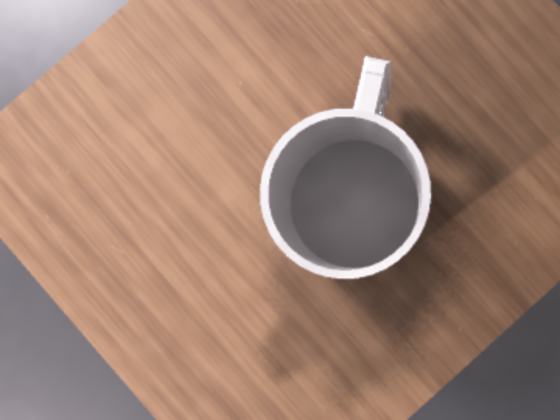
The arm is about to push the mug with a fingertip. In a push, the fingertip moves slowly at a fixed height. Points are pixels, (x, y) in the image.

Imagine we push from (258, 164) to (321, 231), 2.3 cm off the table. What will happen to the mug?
It slides, and turns counterclockwise by about 40° (seen from above).
